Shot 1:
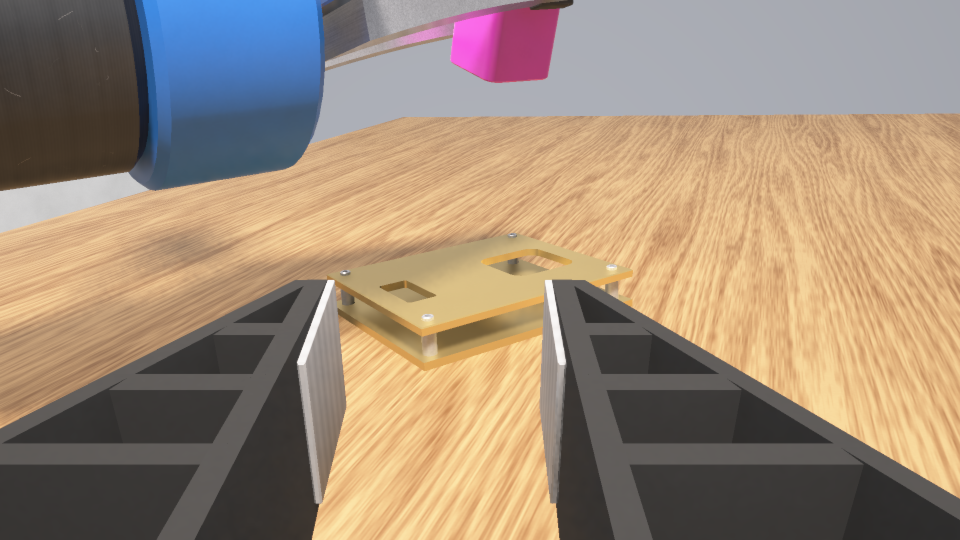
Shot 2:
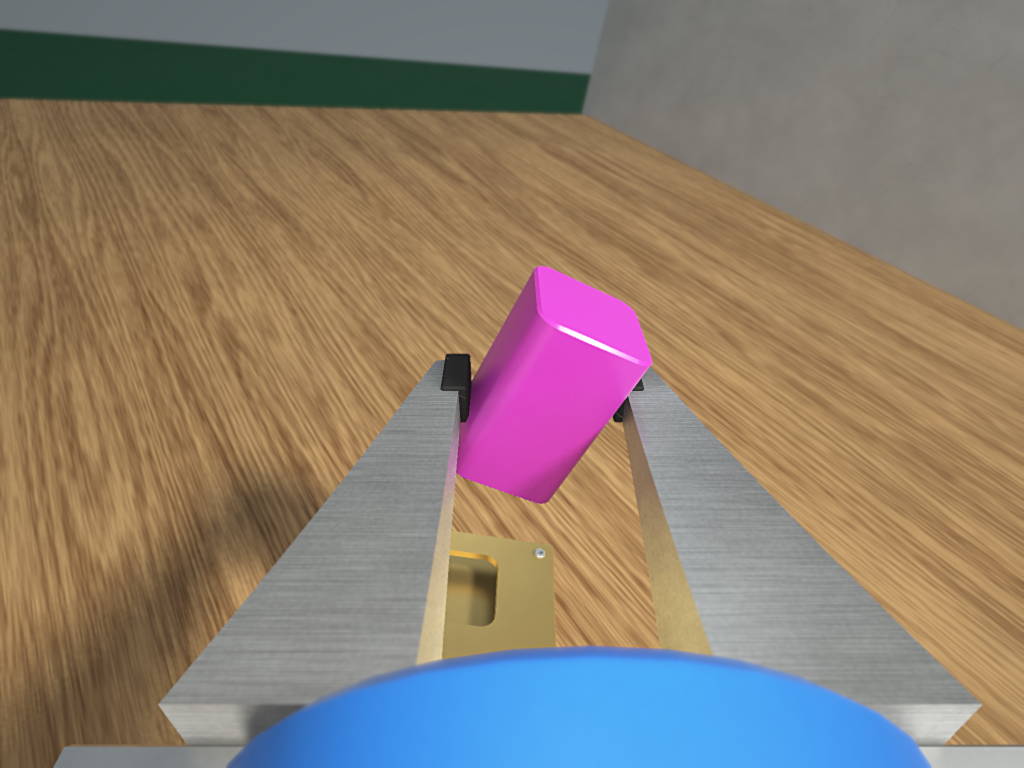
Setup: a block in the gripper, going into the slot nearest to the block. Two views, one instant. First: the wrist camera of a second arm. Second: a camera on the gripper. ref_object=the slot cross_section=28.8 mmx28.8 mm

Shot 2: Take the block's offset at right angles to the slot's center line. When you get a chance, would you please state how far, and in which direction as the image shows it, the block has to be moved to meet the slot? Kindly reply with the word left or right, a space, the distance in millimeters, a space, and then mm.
left 4.2 mm

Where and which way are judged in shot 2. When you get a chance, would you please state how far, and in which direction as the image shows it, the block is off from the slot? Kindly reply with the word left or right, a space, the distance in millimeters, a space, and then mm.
right 4.2 mm

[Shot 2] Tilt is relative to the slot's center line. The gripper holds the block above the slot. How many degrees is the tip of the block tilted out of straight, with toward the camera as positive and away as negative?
+3.4°

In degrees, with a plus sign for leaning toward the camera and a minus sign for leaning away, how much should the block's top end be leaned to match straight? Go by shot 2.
+3.4°

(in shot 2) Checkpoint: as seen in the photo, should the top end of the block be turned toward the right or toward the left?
left

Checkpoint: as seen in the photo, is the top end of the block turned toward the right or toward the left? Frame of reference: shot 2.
right

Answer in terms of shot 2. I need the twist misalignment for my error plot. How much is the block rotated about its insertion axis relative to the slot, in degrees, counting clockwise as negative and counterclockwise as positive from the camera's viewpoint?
1.7°

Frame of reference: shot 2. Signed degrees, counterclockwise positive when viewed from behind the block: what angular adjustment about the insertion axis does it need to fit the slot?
-1.7

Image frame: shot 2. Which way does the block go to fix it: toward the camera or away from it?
Away from the camera, 11.6 mm.
